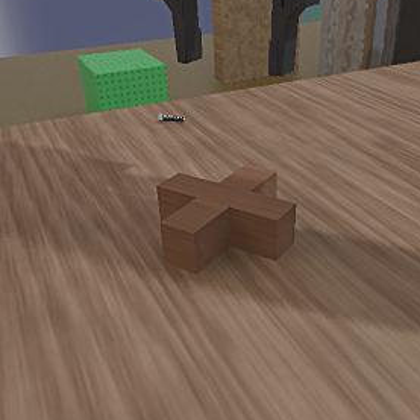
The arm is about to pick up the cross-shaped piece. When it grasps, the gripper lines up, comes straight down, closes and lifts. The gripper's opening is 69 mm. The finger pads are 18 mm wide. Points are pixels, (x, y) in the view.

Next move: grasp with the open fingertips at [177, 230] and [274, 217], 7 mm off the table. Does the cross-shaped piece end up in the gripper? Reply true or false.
true
